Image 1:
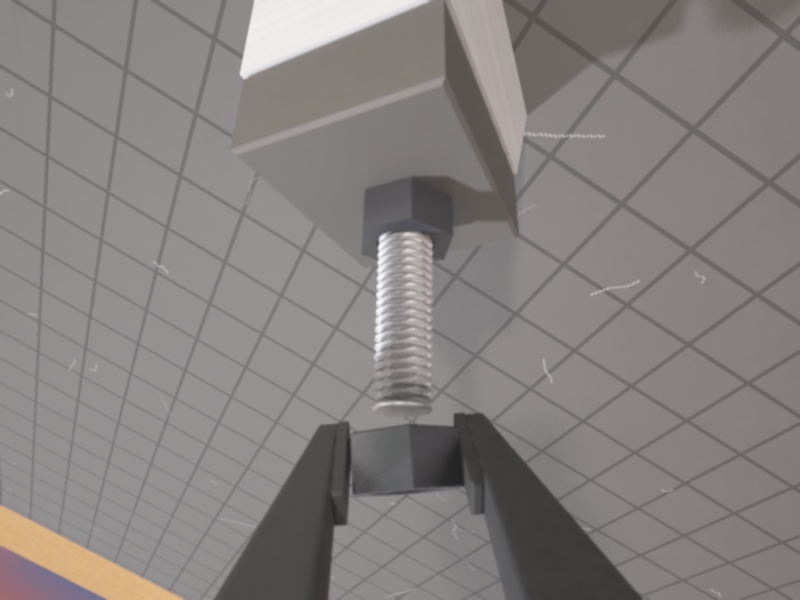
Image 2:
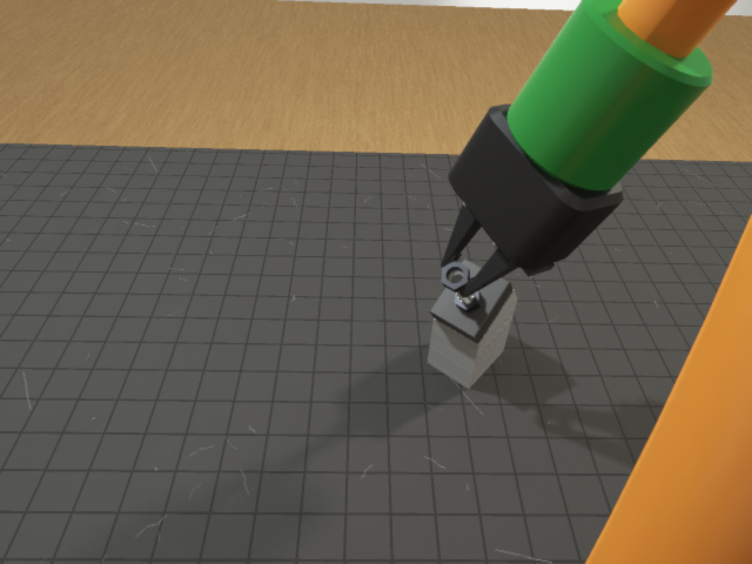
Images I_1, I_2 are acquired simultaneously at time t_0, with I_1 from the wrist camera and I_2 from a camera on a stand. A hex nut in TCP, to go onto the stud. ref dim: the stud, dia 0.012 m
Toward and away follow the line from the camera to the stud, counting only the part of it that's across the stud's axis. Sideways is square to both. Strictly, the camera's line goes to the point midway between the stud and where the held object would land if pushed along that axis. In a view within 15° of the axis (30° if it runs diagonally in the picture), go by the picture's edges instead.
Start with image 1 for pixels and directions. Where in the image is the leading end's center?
x=402, y=434

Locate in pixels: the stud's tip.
x=402, y=411

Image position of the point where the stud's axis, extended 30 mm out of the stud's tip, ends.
x=399, y=592

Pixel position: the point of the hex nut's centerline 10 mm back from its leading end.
x=406, y=491

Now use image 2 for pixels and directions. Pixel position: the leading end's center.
x=456, y=278

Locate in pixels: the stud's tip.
x=457, y=281

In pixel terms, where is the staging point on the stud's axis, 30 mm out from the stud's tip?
x=449, y=266

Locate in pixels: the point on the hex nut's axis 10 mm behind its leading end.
x=454, y=275

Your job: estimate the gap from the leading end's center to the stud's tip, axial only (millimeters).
4.2

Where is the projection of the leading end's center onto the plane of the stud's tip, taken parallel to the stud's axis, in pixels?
x=458, y=280

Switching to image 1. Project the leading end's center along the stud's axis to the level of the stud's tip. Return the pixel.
x=402, y=411

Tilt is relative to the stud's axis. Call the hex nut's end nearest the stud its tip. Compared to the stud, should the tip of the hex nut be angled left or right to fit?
Right.

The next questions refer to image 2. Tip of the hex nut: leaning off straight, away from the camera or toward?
Away
